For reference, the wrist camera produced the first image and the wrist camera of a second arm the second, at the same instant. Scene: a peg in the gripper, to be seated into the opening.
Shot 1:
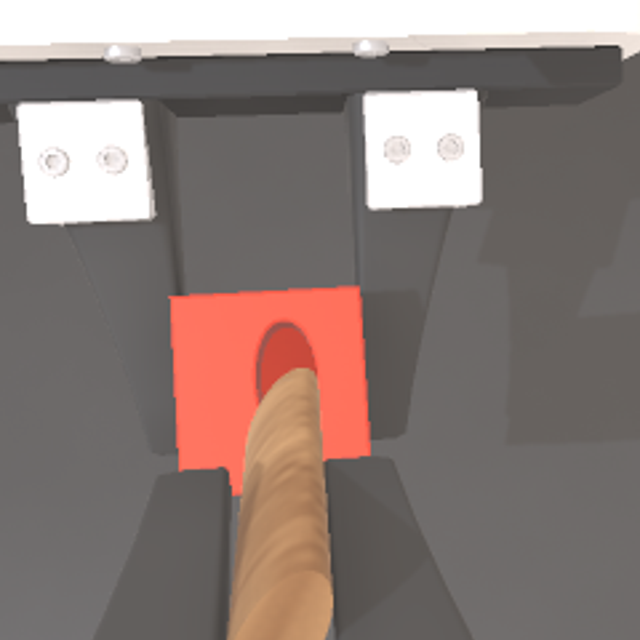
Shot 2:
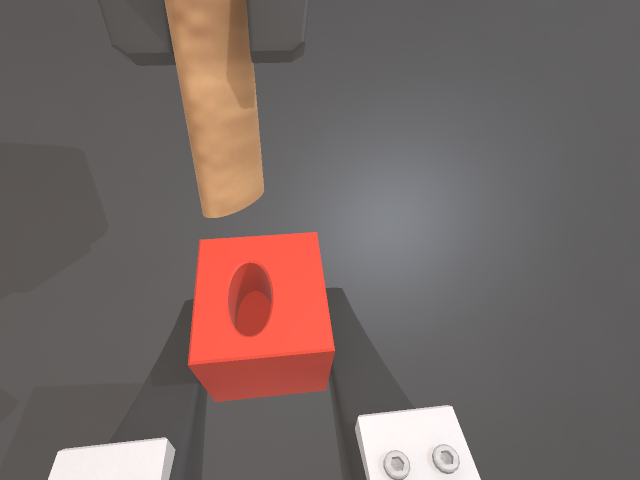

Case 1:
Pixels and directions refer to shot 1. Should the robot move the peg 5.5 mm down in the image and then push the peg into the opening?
Not yet. That move goes the wrong way. Swing the peg's rear end 24° up in the image, pivoting on its tip. Turn it 28° counterclockwise, as seen from its rear end. Move the peg 5.5 mm up in the image. Then guide it straight in.
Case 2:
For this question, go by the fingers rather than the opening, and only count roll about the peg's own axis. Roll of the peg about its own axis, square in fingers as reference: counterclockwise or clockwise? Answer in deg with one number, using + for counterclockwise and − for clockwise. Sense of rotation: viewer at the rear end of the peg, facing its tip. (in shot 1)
-28
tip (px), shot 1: [282, 421]
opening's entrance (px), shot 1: [287, 379]
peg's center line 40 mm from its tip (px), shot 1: [277, 629]
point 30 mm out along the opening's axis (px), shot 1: [278, 374]
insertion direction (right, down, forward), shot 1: [-0.12, 0.06, 0.99]
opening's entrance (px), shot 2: [249, 295]
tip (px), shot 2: [235, 199]
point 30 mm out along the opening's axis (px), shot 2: [226, 192]
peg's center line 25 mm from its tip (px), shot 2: [212, 21]
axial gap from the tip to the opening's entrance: 22.8 mm
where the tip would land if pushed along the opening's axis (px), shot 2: [250, 273]
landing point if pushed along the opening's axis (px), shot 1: [288, 417]
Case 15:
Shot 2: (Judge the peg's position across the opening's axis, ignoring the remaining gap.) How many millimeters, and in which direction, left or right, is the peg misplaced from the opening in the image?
1.1 mm, right
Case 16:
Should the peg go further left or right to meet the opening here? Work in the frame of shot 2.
left
